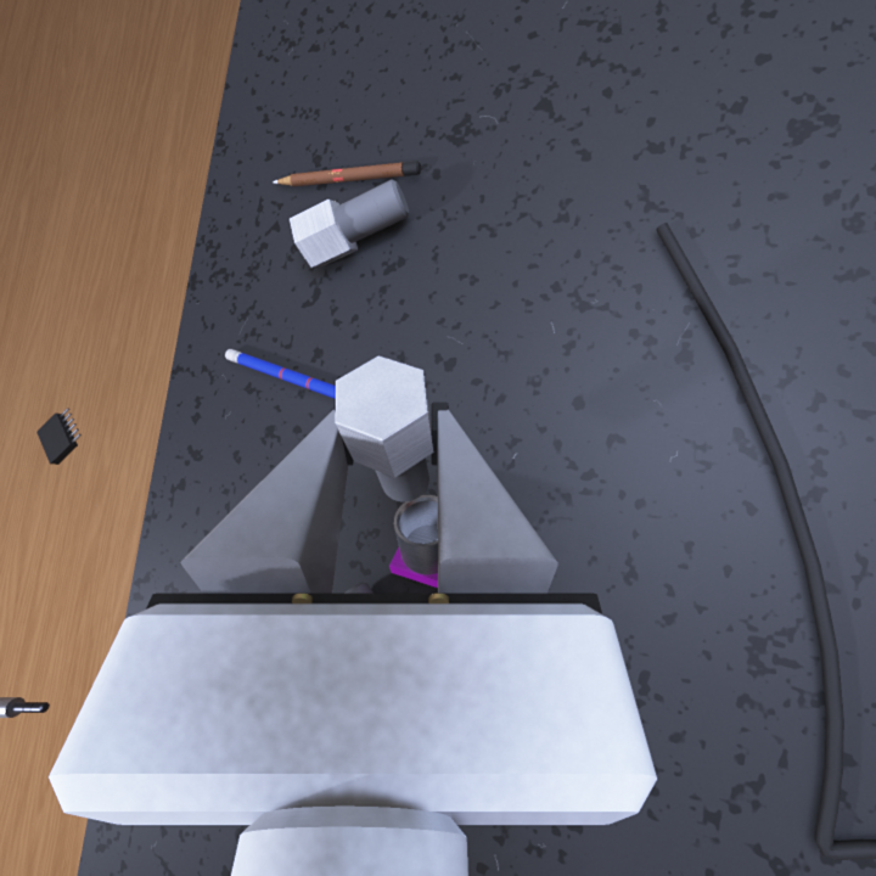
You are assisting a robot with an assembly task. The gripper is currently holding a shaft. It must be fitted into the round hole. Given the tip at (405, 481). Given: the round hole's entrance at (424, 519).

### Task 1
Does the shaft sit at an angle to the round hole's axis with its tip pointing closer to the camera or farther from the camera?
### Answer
farther
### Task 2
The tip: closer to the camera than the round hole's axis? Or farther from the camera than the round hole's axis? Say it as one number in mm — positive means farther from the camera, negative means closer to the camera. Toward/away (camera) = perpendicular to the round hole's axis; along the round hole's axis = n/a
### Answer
2.6
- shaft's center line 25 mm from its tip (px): (398, 455)
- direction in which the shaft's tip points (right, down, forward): [0.07, 0.50, 0.86]
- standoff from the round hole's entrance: 26.9 mm
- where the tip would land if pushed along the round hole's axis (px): (412, 517)
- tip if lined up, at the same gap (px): (418, 483)
